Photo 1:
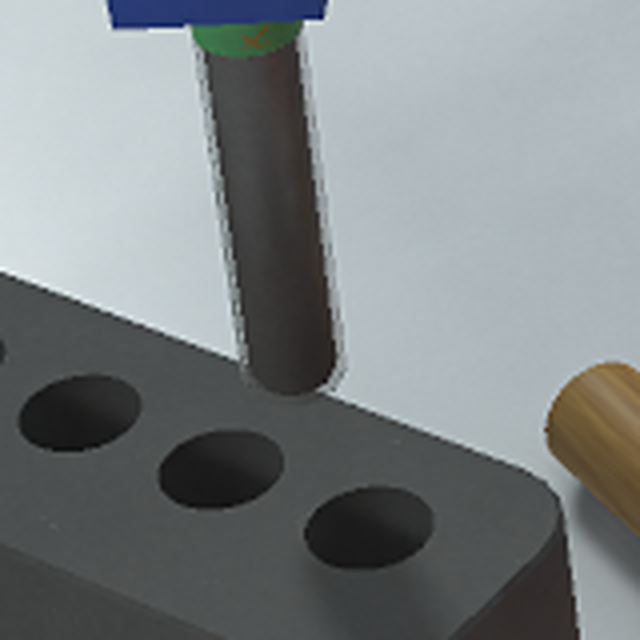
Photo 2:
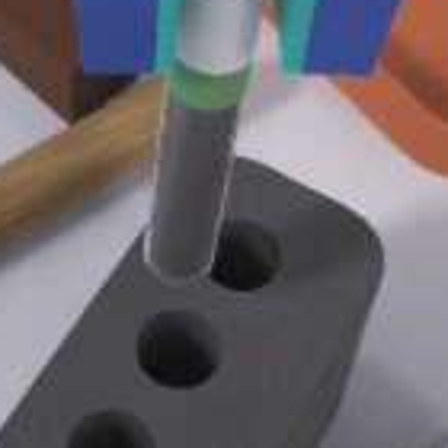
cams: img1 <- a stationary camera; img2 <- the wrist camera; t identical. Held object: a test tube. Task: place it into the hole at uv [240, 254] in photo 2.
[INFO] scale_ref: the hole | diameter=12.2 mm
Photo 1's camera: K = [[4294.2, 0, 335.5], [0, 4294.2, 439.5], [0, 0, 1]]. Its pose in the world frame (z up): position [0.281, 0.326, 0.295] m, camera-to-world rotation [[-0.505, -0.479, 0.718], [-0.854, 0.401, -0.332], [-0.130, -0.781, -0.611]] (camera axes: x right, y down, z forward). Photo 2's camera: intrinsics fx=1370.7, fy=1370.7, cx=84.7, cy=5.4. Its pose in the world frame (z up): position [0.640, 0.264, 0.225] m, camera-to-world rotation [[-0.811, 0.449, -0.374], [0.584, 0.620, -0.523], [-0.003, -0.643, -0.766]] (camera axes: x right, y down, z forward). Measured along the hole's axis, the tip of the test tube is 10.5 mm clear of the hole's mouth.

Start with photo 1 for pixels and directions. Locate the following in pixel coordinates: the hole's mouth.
(369, 528)

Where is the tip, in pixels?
(294, 376)

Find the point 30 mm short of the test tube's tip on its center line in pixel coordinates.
(259, 116)

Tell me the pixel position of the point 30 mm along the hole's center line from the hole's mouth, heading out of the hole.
(327, 267)

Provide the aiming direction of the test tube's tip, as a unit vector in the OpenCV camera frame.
[0.10, 0.76, 0.65]

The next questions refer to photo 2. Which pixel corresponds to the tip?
(178, 258)

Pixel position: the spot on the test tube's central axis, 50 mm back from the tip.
(216, 21)

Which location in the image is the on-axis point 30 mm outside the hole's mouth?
(258, 139)

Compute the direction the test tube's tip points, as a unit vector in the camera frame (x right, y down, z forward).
[-0.04, 0.67, 0.74]

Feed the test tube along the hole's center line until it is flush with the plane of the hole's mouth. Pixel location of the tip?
(174, 294)

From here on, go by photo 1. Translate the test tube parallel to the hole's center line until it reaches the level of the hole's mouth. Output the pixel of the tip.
(309, 463)

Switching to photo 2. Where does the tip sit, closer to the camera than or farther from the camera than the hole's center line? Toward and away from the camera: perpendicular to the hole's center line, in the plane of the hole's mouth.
closer

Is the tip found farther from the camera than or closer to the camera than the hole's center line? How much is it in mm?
closer, 8.2 mm

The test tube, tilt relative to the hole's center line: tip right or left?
left

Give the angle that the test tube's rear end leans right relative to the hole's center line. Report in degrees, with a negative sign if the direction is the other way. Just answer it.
2

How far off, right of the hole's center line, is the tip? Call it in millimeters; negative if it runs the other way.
-8.7

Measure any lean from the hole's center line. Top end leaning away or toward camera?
away
